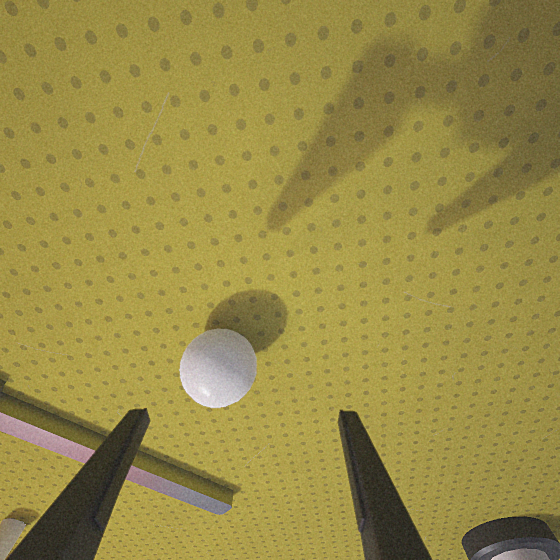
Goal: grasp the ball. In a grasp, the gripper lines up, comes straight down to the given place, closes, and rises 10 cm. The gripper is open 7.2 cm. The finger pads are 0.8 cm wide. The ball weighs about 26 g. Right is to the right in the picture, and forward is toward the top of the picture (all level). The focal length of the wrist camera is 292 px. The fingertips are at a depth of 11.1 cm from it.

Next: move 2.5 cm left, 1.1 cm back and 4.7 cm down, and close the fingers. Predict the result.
It slips out as the fingers close.
